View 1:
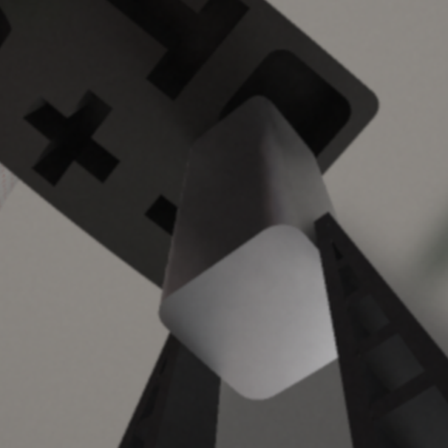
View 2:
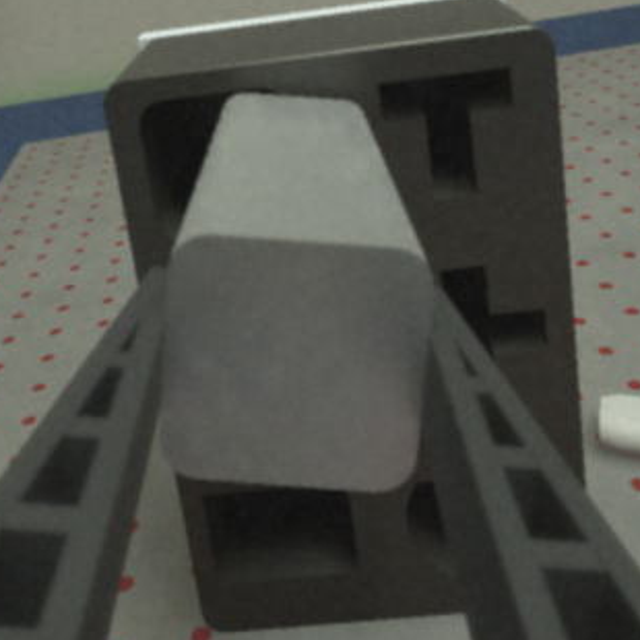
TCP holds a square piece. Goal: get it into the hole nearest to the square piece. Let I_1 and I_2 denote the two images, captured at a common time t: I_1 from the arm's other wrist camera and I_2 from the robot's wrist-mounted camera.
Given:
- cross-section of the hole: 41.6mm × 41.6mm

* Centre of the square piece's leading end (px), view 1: (252, 156)
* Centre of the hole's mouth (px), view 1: (285, 115)
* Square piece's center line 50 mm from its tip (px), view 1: (258, 213)
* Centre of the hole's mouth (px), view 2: (220, 165)
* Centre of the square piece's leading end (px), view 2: (290, 166)
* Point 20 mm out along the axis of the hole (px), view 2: (213, 193)
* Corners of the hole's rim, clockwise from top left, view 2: (134, 103), (284, 84), (305, 226), (160, 243)
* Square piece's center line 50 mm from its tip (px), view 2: (291, 231)
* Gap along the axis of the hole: 6 mm
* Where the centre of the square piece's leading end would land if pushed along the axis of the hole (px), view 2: (290, 158)
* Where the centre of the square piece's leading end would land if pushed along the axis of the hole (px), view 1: (252, 152)
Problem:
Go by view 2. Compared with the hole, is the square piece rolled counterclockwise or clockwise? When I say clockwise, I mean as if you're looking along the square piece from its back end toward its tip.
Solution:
Clockwise
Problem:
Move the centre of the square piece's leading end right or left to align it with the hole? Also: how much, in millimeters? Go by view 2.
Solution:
Left, 19 mm
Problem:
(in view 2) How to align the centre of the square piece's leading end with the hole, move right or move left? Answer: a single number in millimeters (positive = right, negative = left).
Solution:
-19
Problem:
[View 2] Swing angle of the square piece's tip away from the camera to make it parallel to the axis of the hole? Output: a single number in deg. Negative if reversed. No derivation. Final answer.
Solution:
-5
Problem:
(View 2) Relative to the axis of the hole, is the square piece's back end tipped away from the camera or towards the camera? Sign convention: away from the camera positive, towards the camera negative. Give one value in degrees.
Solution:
-5
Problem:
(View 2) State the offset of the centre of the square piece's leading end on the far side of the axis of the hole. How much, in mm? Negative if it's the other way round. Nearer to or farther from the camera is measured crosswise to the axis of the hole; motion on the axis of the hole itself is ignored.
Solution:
-6
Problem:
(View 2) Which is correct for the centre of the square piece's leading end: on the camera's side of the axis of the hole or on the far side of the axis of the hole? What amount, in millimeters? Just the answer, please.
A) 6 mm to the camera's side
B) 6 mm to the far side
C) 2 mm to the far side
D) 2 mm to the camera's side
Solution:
A
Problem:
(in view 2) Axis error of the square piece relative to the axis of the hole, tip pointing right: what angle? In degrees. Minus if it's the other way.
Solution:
0
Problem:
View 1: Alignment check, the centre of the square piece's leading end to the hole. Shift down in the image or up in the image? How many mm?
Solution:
Up, 15 mm
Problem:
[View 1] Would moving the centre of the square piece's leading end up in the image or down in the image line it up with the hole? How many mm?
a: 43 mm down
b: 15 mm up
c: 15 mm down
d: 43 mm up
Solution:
b
